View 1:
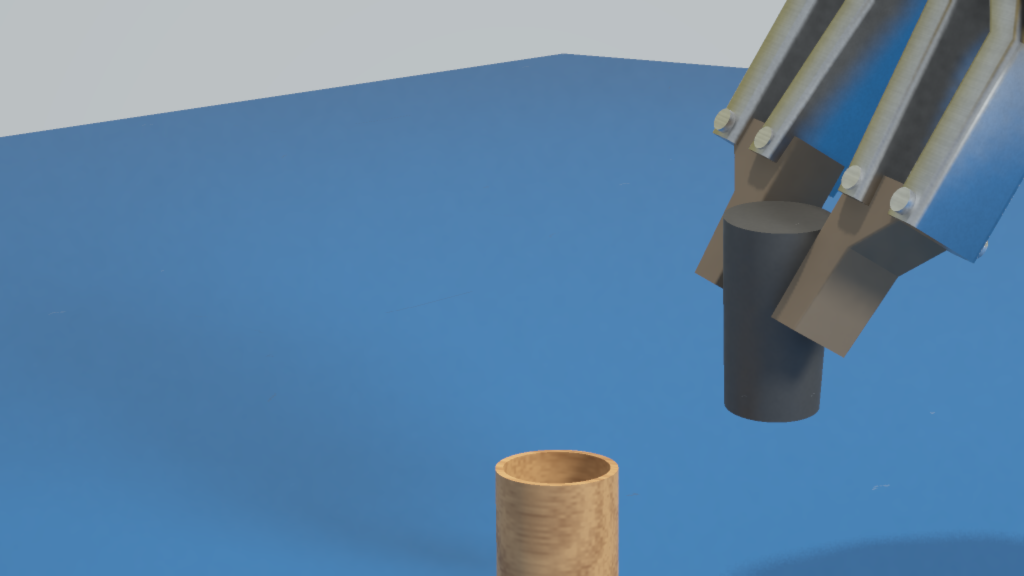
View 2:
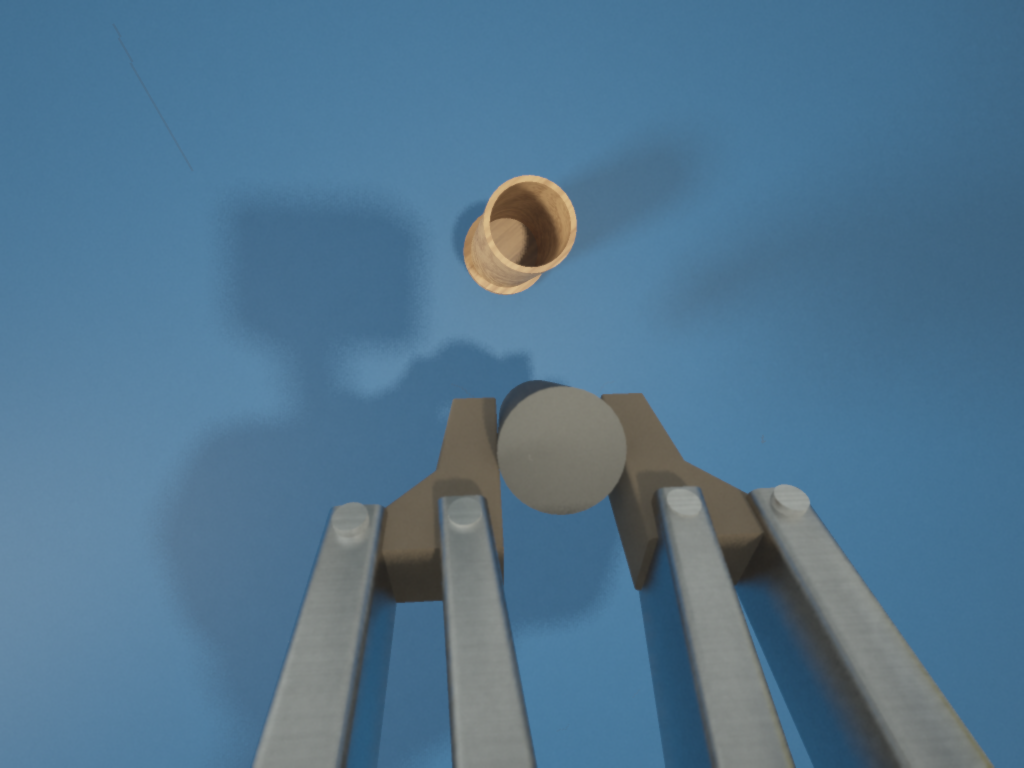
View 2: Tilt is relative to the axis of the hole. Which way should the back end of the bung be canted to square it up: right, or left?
It should be canted right.

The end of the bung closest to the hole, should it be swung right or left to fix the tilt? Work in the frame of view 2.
It should be swung left.

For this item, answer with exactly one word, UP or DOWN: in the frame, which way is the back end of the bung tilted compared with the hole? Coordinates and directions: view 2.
UP

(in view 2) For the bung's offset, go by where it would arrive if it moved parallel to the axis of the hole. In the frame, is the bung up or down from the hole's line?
It's down from the line in the frame.
